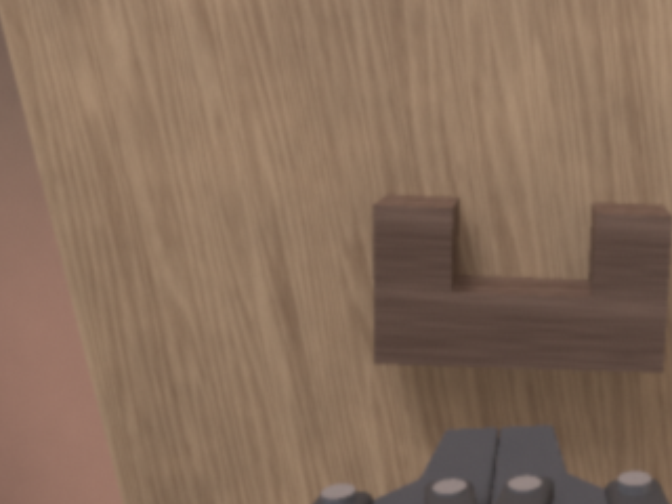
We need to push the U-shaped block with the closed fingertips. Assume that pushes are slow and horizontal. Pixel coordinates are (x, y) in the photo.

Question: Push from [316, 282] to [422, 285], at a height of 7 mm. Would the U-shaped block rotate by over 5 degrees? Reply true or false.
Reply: false
